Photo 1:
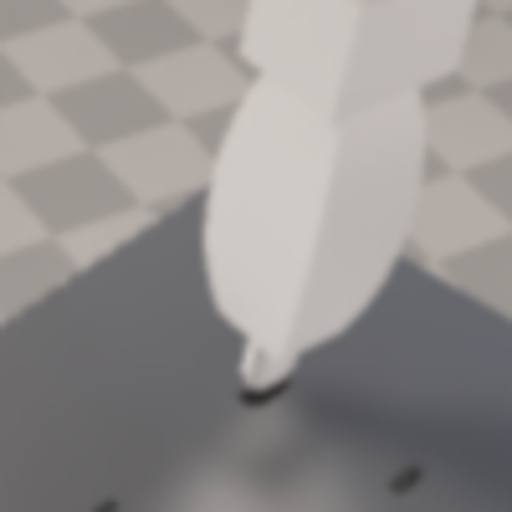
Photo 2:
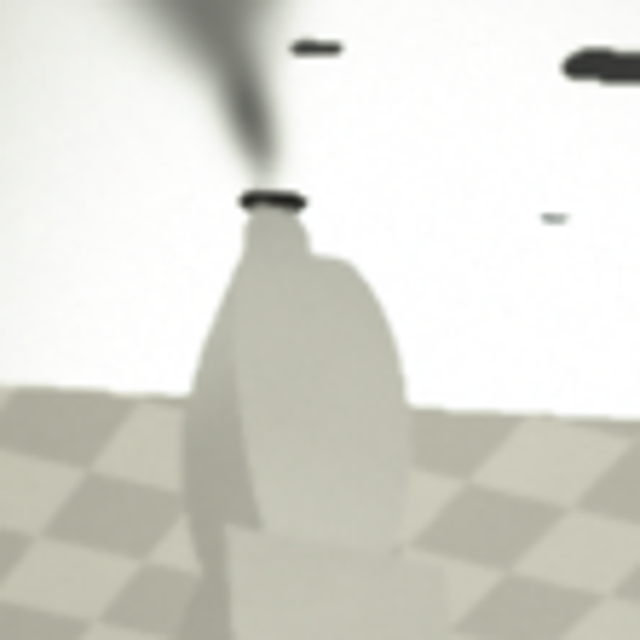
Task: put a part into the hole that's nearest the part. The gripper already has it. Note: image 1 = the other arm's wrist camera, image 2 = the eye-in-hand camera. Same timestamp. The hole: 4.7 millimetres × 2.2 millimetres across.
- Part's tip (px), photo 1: [265, 378]
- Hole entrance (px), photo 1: [265, 389]
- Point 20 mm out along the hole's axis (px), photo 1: [288, 178]
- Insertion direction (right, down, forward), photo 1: [-0.02, 0.75, 0.67]
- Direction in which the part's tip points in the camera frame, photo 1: [-0.13, 0.73, 0.67]
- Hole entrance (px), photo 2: [273, 202]
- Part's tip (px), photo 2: [274, 216]
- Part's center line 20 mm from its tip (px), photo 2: [296, 464]
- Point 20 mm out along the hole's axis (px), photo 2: [310, 469]
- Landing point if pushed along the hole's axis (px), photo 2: [273, 202]
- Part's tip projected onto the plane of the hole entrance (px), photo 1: [264, 389]

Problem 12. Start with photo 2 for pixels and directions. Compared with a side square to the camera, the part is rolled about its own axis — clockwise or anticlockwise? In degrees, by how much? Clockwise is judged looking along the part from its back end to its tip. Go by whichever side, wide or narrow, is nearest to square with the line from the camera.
Can't tell exactly from this view: probably between 45° clockwise and 17° clockwise. A closer look or another angle would help.

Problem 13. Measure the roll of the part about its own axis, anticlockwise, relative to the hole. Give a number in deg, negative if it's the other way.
-7

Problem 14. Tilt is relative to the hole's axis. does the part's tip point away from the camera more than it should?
yes

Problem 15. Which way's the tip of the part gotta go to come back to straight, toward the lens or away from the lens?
Toward

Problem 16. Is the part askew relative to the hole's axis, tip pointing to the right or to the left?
Right

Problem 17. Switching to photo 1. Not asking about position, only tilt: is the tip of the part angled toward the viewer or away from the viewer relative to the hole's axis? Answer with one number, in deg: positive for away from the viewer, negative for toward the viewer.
0
